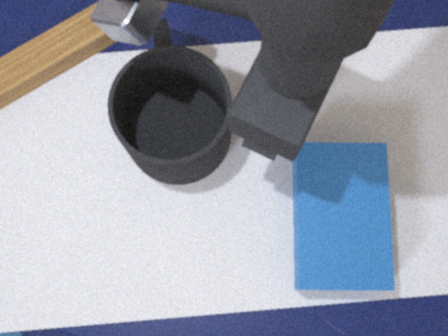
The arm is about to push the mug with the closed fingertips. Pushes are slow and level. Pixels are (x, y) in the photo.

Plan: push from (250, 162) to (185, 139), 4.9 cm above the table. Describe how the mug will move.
It slides, and turns clockwise by about 10° (seen from above).
